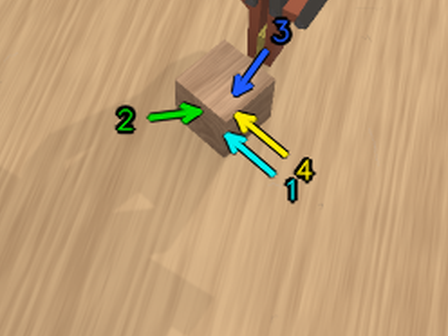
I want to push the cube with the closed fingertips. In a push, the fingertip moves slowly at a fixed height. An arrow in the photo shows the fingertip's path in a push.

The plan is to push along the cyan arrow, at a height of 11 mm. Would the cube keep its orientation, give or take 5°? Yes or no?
No
